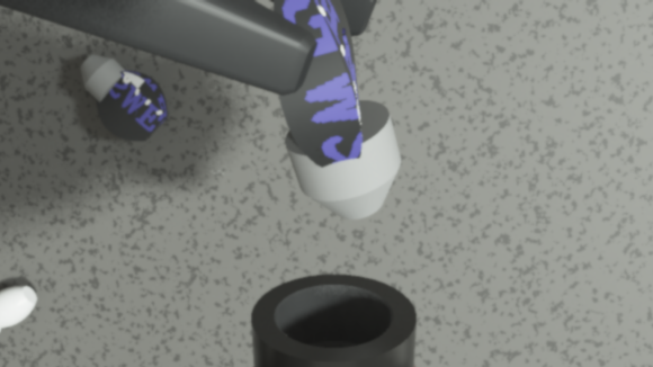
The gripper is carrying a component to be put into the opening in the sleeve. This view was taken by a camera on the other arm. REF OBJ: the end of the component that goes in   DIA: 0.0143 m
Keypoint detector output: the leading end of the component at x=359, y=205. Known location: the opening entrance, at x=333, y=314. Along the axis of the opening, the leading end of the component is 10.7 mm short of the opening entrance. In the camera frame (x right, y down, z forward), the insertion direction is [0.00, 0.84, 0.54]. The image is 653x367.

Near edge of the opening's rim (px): x=332, y=346
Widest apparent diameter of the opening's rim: 115 px
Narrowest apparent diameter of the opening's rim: 61 px
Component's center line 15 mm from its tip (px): x=331, y=110
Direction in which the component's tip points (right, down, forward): [0.26, 0.75, 0.61]
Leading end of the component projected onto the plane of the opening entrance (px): x=358, y=272
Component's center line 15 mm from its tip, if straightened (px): x=361, y=101
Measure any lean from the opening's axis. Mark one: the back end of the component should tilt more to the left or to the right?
right
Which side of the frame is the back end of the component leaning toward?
Left
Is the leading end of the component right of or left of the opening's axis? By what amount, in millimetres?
3.5 mm right
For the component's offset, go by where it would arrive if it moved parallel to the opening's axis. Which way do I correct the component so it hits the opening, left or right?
left
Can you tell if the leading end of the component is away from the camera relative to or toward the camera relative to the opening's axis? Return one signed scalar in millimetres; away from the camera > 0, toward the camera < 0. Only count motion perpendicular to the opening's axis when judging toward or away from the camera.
11.8
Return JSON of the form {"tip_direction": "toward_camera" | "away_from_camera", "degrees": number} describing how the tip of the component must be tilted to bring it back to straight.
{"tip_direction": "toward_camera", "degrees": 7}
